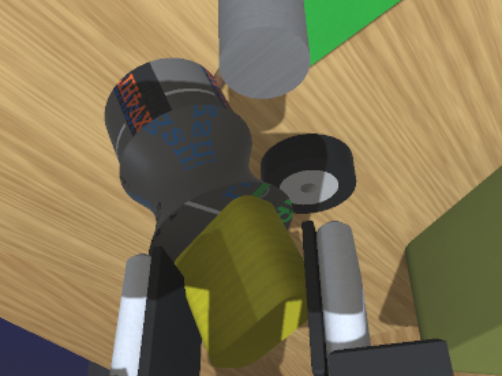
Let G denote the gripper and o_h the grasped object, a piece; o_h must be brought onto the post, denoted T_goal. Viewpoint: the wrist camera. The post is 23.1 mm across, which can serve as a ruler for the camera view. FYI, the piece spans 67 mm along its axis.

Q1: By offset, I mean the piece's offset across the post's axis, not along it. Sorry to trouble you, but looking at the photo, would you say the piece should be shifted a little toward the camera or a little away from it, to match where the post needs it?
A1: toward
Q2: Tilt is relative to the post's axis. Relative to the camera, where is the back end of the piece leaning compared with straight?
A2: Toward the camera
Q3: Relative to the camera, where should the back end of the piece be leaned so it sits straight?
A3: Away from the camera
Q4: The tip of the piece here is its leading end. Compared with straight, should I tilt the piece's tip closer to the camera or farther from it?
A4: Closer to the camera.
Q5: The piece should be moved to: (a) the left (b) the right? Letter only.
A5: b
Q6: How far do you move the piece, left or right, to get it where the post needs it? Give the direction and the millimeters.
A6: 25 mm right
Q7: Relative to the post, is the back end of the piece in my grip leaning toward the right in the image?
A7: Yes
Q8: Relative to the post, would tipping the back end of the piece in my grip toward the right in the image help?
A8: No
